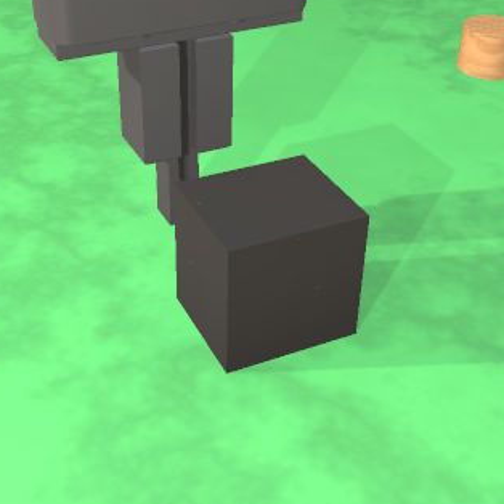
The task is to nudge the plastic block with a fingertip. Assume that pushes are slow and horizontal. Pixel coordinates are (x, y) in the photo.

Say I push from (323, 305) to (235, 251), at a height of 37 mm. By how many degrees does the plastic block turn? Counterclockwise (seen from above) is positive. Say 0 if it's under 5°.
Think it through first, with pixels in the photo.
In the photo, it goes mostly left.
The center of mass is at (266, 259). Projected to the push's height, it's at (268, 226).
The push's line passes below the center of mass.
Pushing left, below the center of mass, turns it clockwise.
Answer: -23
